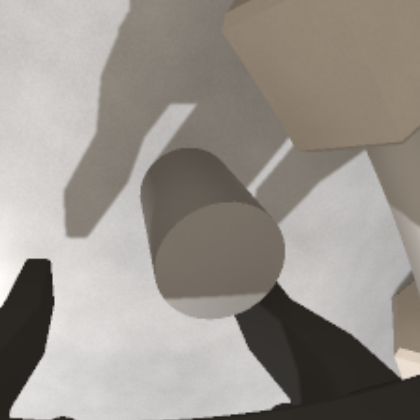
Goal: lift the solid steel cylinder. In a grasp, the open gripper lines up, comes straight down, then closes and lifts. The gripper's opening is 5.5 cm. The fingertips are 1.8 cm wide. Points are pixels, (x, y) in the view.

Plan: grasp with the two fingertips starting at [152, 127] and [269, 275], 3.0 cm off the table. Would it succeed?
Yes.
